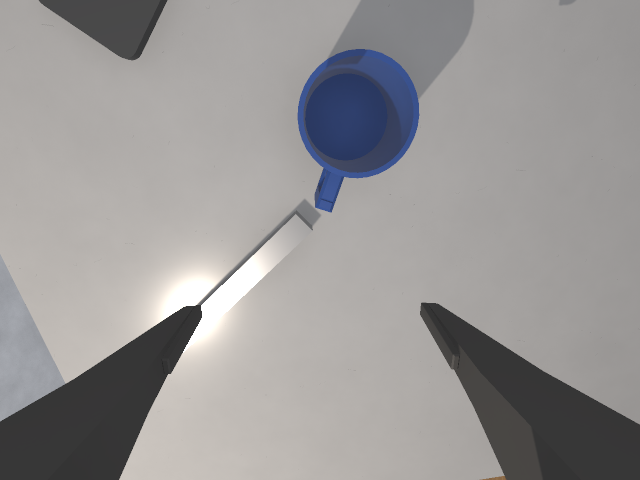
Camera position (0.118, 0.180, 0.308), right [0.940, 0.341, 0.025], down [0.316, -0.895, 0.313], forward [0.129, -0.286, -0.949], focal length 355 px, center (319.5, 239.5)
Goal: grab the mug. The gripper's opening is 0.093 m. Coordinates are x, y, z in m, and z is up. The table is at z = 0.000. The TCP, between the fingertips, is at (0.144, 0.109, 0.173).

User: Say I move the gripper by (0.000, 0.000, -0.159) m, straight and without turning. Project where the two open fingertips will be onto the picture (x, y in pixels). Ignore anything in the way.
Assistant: (256, 216) and (365, 216)

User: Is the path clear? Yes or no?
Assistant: Yes
